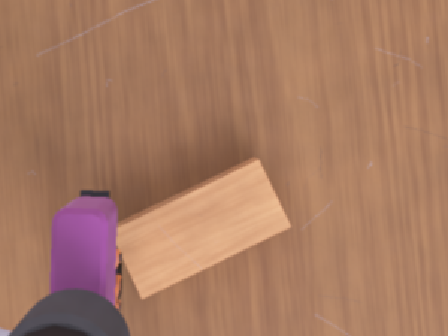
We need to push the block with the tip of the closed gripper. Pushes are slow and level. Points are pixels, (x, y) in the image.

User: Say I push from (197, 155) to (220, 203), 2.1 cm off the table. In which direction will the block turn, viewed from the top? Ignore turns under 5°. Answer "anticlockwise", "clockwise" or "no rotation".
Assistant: clockwise
